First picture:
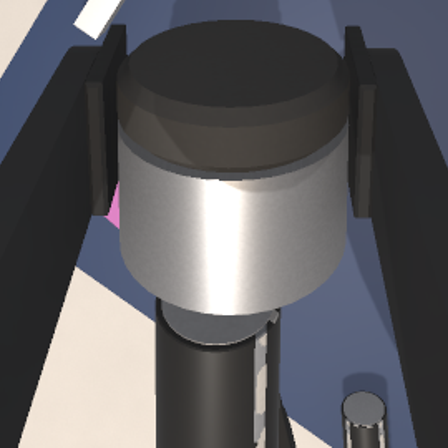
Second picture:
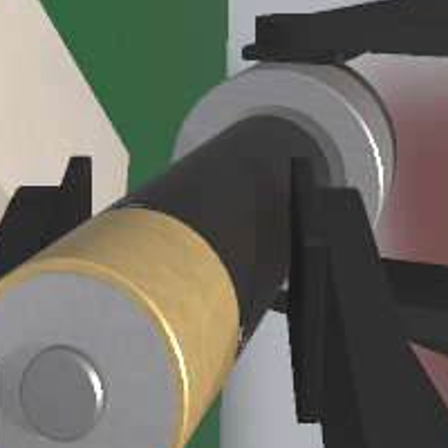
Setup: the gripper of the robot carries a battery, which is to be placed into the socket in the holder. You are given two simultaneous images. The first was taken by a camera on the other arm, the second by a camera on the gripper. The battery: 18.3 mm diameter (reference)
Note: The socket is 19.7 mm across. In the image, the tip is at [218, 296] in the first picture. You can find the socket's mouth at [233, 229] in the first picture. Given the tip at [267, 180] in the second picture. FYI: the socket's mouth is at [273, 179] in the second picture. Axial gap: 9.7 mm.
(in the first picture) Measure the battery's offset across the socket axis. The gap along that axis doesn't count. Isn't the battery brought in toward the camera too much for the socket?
Yes
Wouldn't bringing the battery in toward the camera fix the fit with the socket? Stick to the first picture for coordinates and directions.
No
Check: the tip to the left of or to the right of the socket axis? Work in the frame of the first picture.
left
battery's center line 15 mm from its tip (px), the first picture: [217, 388]
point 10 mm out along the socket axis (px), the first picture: [233, 292]
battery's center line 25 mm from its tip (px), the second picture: [218, 231]
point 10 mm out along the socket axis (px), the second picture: [258, 196]
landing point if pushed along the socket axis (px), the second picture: [281, 165]
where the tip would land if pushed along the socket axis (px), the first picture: [218, 235]
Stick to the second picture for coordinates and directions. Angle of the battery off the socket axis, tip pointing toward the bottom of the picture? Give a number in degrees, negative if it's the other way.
0
